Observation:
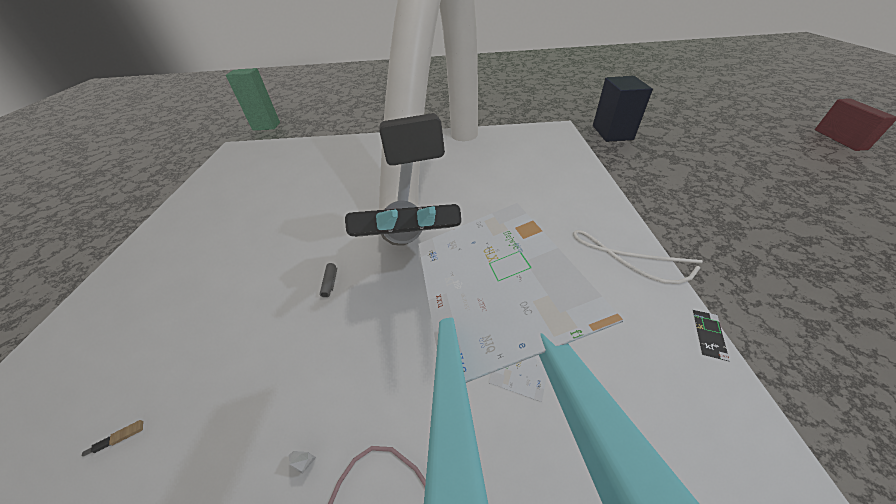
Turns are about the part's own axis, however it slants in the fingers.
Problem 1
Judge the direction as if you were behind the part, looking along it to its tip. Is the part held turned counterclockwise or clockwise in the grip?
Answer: counterclockwise
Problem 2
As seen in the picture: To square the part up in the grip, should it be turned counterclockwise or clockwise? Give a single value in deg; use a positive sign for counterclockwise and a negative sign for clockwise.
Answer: -15
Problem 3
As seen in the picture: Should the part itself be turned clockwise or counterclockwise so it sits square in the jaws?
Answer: clockwise
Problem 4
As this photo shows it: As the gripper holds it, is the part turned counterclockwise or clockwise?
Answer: counterclockwise
